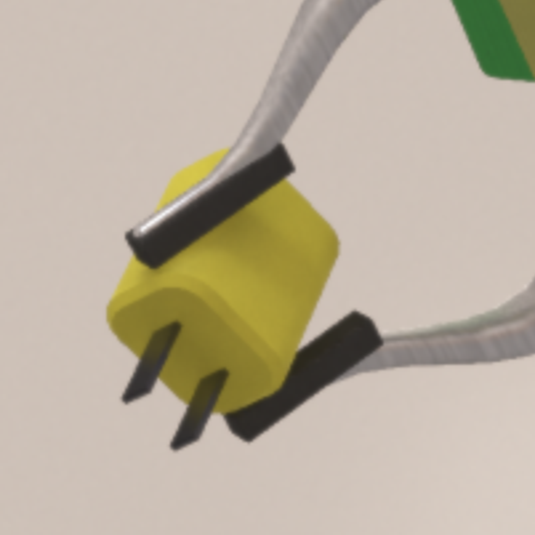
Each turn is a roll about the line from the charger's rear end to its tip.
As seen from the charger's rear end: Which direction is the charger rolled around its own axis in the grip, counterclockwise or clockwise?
Clockwise
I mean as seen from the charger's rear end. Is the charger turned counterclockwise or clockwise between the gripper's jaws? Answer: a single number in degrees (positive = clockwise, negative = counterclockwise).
17
